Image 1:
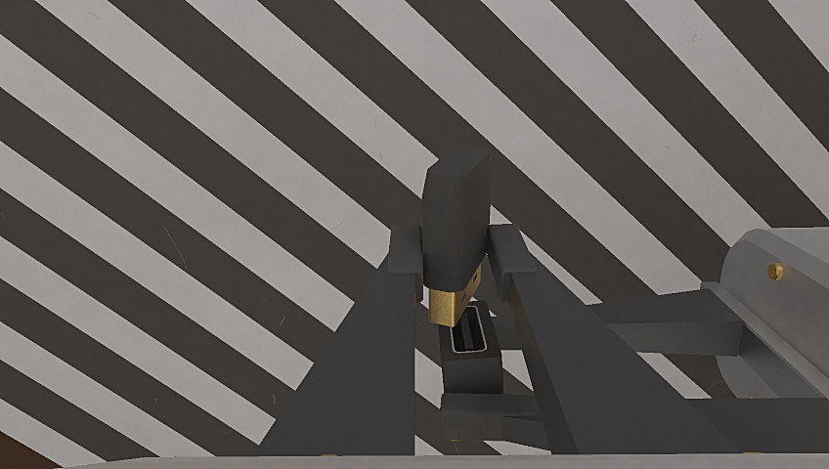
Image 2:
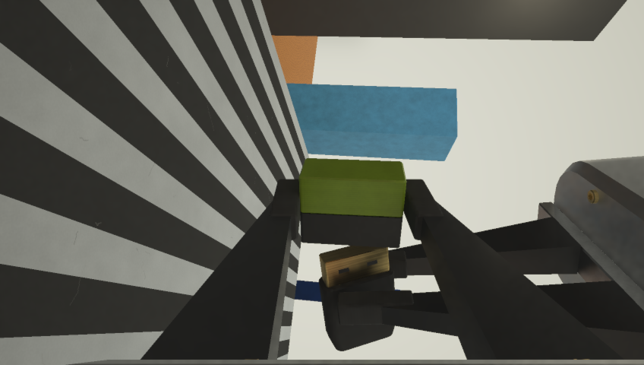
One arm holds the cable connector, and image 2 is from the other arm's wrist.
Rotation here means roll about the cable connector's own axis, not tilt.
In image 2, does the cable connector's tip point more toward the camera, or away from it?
toward

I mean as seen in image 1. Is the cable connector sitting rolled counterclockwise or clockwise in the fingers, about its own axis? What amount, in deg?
clockwise, 22.1°
